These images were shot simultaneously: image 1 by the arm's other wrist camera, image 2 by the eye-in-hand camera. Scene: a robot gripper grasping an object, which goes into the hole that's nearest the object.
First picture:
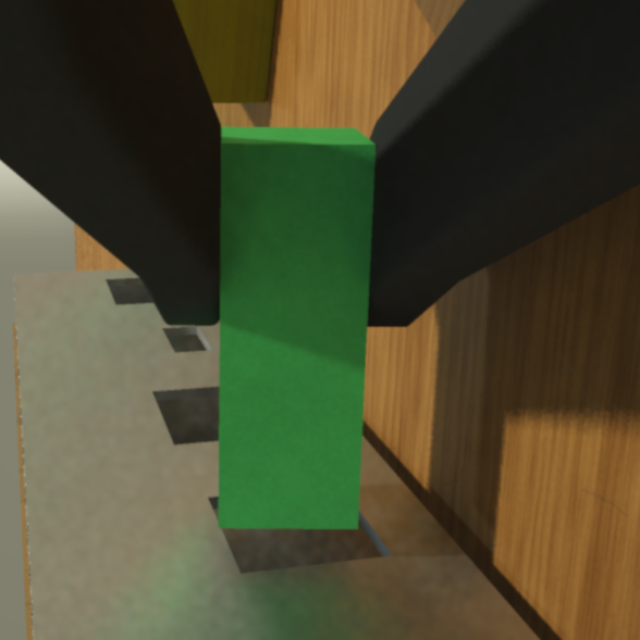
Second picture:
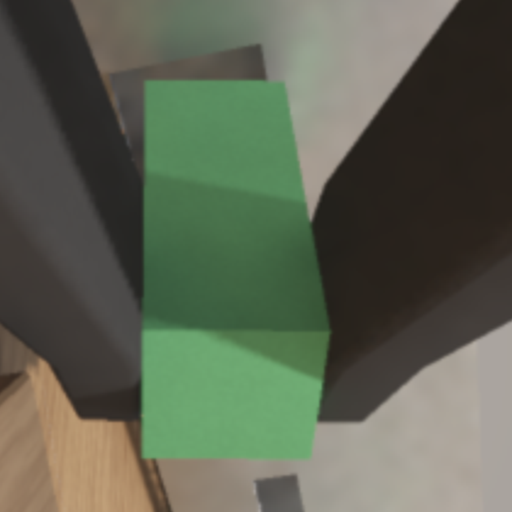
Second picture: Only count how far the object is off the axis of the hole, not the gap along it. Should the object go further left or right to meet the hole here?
left

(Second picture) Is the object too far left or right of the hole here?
right

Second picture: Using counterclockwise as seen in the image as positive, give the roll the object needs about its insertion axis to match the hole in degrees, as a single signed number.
13
